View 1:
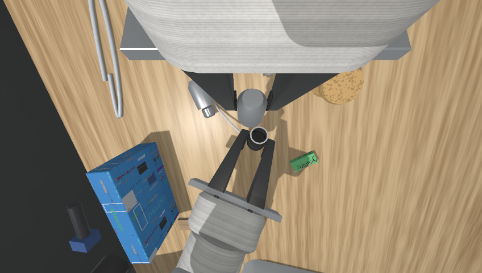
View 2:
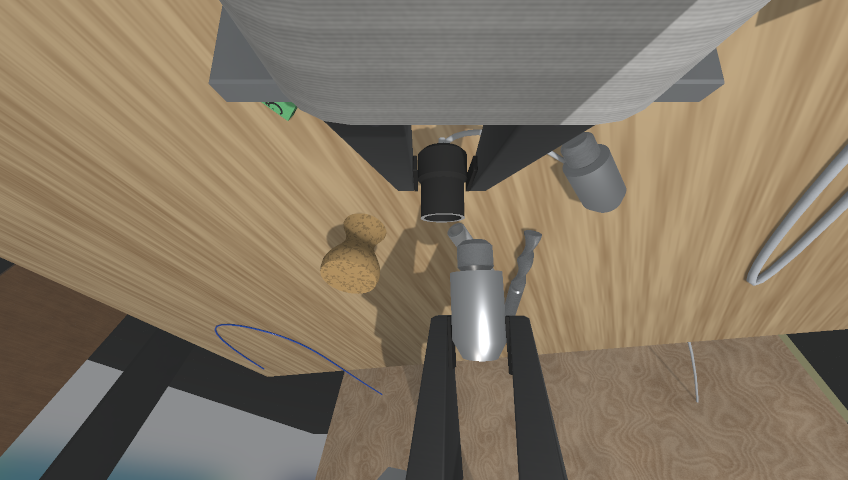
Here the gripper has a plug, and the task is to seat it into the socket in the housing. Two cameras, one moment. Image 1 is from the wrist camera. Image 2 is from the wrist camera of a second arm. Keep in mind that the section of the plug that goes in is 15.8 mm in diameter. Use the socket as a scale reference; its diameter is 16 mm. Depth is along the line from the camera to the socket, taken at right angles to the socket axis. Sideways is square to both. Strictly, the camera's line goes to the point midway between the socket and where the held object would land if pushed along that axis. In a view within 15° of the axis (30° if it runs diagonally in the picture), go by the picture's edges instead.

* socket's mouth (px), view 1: x=259, y=135
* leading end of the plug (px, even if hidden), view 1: x=249, y=120
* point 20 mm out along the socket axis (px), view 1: x=262, y=128
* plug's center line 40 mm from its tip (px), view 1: x=251, y=103
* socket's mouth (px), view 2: x=442, y=218
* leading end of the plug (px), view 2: x=474, y=241
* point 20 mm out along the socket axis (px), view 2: x=443, y=265
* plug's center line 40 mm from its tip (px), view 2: x=479, y=334
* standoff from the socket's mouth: 9.1 mm
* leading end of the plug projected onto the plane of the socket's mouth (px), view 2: x=473, y=221
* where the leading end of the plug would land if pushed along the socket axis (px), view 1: x=248, y=123

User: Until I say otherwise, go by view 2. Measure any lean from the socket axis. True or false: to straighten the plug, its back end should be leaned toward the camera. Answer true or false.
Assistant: false

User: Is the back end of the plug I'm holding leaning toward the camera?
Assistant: Yes.

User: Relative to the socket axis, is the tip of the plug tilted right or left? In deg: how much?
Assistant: left, 1 degree

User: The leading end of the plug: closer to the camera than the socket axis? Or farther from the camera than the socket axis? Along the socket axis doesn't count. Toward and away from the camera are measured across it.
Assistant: farther

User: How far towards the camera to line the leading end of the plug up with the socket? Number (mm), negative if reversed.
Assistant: 9.3
